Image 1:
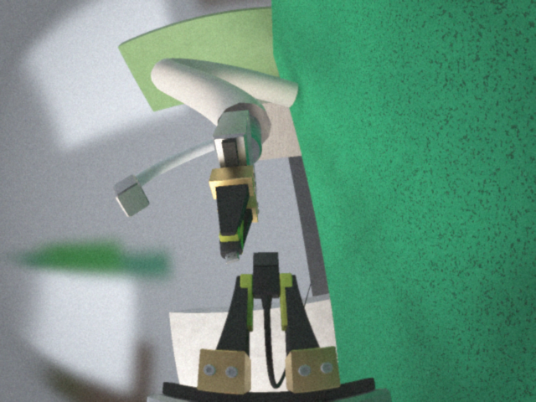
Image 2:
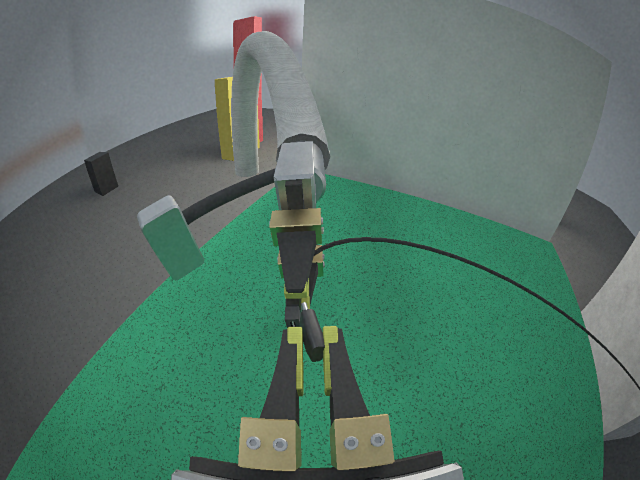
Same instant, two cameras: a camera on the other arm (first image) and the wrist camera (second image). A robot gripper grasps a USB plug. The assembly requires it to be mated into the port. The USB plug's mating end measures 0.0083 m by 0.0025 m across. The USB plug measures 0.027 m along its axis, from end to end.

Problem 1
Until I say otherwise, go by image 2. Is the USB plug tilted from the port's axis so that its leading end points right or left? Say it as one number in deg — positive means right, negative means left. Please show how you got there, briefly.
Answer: Leading end at (303,308)
20 mm back along its center line: (313,341)
If it were straight, that would be at (303,347)
The difference has a component of 9.8 px right
At about 2.37 px/mm, that's 9.8 / 2.37 = 4.1 mm
Its tail end leans asin(4.1 / 20) = 12° that way, so its leading end points left
So: -12

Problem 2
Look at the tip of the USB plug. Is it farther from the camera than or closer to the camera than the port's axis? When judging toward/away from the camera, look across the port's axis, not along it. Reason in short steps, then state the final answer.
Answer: Image 2: leading end at (303,308), port at (293,325)
Image 1: leading end at (232,261), port at (265,256)
Let g be the gap along the axis, d the offset away from image 2's camera, and s the offset to the right in image 2
s ≈ 5.0 mm
In image 2 it looks -8.2 mm out along the axis: 0.89 g + 0.46 d - 0.01 s = -8.2
In image 1 it looks -19.0 mm across the axis (right is positive): 0.99 d + 0.11 s = -19.0
Solving: g = 1.0 mm, d = -19.7 mm
So: Closer

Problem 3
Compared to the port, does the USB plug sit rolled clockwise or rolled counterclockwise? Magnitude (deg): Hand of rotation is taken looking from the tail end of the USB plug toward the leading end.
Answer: Clockwise, 11°

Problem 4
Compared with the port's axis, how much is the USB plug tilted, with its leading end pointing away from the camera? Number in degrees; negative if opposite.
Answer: 14
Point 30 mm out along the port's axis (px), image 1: (265,216)
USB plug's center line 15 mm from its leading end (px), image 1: (230,245)
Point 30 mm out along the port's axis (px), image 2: (292,378)
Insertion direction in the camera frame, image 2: [-0.04, -0.68, 0.73]
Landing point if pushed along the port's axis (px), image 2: (303,306)
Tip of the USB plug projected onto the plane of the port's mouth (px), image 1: (232,263)
